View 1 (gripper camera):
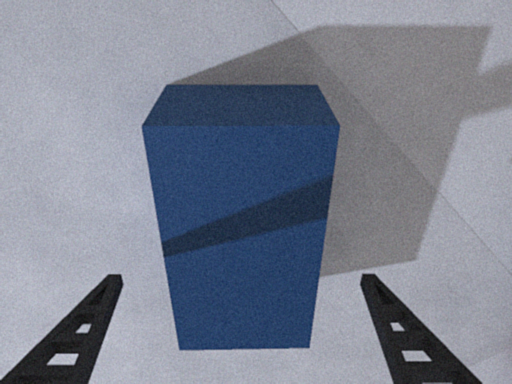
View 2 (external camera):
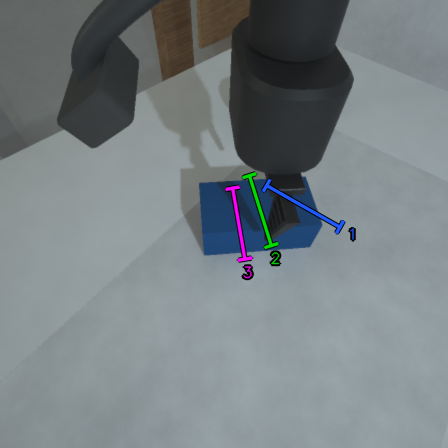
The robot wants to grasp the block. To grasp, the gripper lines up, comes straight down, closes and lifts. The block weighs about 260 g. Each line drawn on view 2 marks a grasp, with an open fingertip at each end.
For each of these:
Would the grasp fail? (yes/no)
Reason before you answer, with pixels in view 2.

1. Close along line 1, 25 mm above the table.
Open fingertips: (266, 185) and (339, 227)
Way in: clear.
The fingers overlap it by 17 mm from their tips.
They meet a corner or a slope.
That's too steep for friction to hold.
Answer: yes
